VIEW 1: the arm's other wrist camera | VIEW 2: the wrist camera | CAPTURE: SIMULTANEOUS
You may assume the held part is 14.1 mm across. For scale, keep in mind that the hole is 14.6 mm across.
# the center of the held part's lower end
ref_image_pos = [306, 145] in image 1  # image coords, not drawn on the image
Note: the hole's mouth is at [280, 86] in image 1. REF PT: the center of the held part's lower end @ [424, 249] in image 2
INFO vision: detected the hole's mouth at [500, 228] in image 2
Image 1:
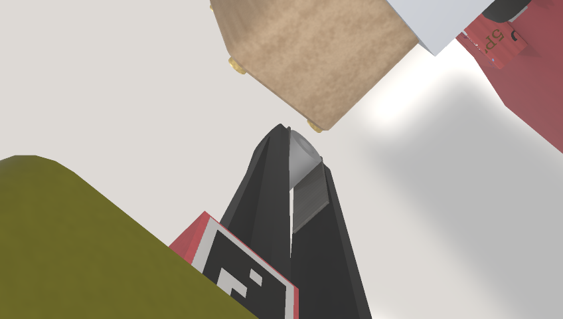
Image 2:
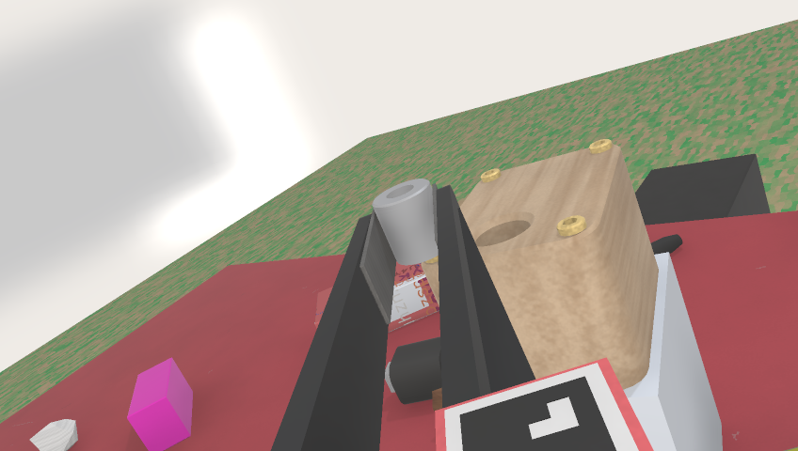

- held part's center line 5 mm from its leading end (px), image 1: [295, 156]
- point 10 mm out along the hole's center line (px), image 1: [260, 107]
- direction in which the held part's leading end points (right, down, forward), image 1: [0.69, -0.67, -0.27]
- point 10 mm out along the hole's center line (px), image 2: [486, 193]
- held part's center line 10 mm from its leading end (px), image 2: [408, 212]
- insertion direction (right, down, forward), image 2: [0.39, 0.87, 0.29]
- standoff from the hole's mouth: 6.2 mm
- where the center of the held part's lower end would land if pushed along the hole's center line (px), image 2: [434, 271]
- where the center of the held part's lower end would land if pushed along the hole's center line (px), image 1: [319, 132]
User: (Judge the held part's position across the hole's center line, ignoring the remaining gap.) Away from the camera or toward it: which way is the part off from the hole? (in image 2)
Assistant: toward
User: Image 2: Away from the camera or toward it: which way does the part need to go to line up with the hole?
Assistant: away
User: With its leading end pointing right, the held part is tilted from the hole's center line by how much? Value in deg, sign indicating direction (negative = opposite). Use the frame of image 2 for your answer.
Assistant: -0.9
